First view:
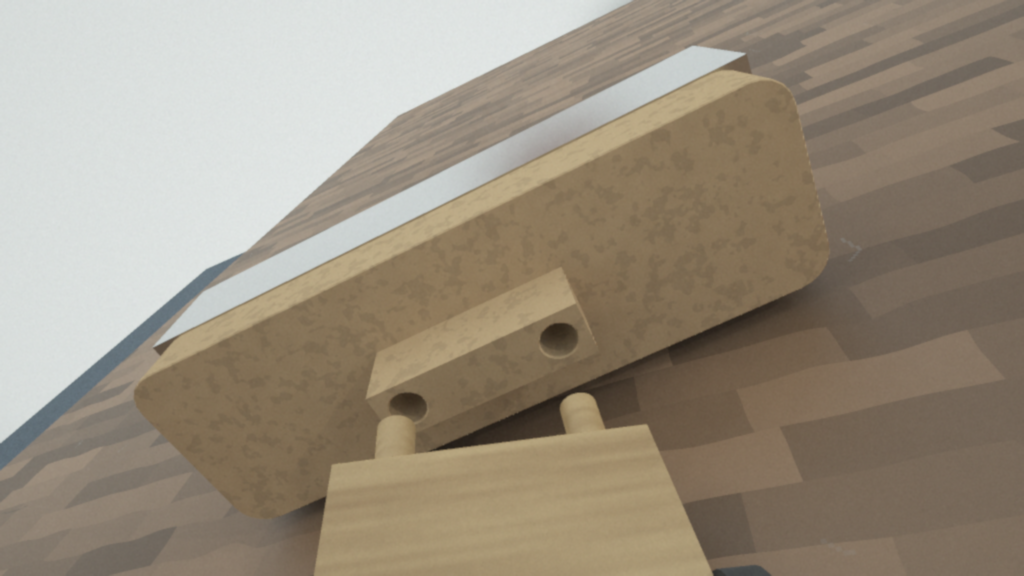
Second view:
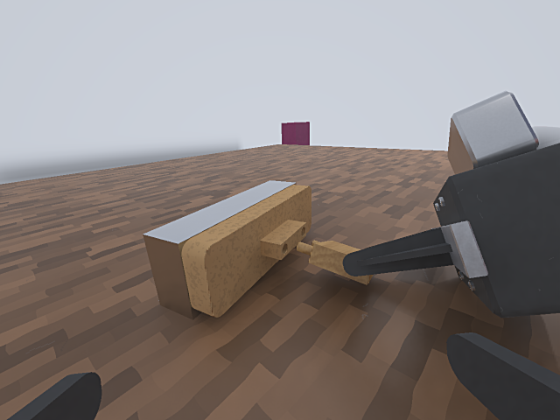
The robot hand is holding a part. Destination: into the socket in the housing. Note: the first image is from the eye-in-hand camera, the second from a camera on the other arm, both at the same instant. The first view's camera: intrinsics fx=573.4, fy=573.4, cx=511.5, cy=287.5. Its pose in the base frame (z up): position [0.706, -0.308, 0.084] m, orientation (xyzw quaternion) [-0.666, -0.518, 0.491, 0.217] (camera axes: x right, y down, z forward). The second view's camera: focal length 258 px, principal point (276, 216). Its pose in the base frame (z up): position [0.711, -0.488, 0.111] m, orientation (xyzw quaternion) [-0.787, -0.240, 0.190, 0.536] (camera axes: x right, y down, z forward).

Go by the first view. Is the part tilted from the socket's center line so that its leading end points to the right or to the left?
left
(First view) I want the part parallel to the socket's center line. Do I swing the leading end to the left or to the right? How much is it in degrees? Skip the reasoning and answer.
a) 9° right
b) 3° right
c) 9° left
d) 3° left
b
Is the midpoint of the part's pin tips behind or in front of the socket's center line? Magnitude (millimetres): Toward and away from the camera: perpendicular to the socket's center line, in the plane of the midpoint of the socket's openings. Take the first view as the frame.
2.2 mm behind
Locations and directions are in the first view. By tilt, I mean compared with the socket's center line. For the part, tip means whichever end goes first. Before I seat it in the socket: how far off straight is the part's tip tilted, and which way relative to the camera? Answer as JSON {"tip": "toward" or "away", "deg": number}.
{"tip": "toward", "deg": 8}
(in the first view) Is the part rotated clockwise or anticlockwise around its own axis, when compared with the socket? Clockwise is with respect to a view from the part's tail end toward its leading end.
clockwise
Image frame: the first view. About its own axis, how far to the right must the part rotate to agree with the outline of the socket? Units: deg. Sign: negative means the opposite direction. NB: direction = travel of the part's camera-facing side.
-22
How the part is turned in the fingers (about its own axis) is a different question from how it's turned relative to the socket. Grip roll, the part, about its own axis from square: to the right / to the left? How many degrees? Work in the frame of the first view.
1° right
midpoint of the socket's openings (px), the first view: (482, 375)
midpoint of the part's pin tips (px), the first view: (488, 414)
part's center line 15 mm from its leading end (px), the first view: (497, 486)
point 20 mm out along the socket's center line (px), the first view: (487, 449)
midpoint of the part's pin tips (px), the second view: (305, 244)
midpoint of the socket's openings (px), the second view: (294, 239)
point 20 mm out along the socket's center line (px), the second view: (320, 244)
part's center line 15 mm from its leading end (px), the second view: (325, 251)
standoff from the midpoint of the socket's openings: 9.0 mm
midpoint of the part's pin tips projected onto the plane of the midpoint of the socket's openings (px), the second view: (294, 242)
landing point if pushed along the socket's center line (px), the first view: (485, 384)
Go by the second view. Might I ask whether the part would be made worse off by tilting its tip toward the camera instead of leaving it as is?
Yes
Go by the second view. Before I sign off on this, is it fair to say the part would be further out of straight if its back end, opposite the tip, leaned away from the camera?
Yes
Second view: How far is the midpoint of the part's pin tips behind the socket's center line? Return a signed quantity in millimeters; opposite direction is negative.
0.7
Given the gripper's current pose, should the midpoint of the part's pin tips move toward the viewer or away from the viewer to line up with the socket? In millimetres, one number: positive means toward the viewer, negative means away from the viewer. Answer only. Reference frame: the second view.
0.7
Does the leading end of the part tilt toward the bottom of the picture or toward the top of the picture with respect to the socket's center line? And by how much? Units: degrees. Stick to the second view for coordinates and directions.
7° up
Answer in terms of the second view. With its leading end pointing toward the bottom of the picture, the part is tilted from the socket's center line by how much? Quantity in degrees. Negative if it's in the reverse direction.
-7
